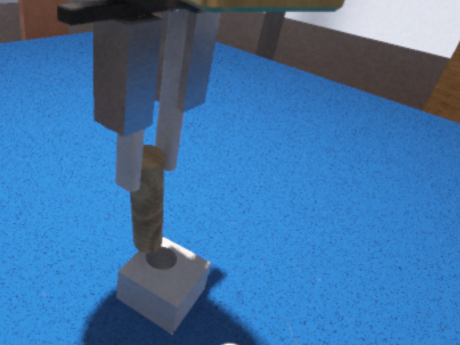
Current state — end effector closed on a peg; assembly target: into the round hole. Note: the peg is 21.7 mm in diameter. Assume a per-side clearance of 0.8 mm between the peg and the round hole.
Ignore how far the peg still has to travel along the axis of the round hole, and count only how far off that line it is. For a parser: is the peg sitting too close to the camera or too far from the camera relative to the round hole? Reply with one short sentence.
It is too far from the camera.
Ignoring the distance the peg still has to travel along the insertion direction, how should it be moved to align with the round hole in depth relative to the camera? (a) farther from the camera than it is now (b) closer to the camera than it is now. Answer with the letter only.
b
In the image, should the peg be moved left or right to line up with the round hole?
Right
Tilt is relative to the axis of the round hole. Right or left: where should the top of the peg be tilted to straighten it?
right
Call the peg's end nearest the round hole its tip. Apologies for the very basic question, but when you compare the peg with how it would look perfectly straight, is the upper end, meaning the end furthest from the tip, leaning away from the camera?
No
